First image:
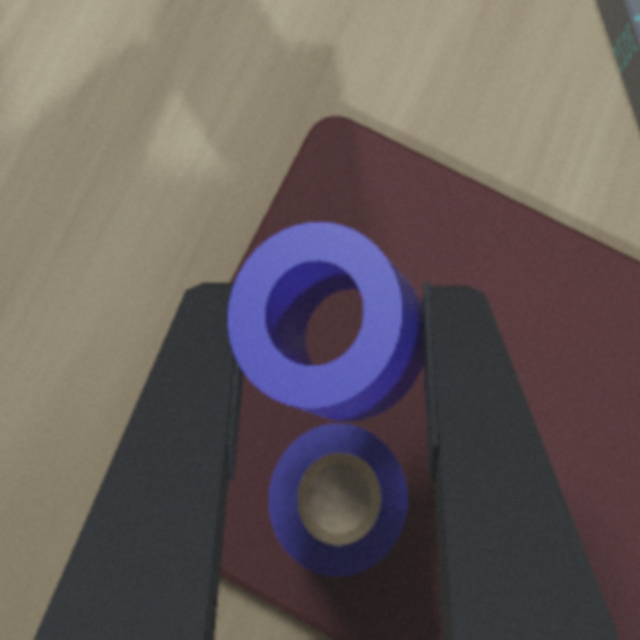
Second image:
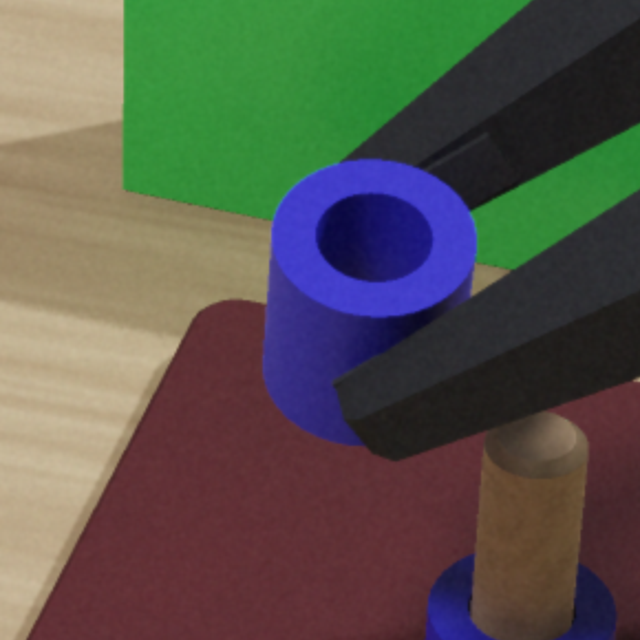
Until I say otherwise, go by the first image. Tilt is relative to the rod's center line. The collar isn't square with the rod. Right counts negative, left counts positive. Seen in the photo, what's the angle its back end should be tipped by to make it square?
-12°
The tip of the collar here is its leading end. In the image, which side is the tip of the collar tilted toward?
Right
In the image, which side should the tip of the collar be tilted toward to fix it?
Left
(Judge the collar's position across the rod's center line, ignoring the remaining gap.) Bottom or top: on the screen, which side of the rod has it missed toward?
top
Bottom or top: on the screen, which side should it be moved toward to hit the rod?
bottom
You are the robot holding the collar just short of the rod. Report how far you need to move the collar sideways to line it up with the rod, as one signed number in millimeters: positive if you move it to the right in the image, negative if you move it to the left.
-1.0 mm
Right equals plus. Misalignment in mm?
1.0 mm
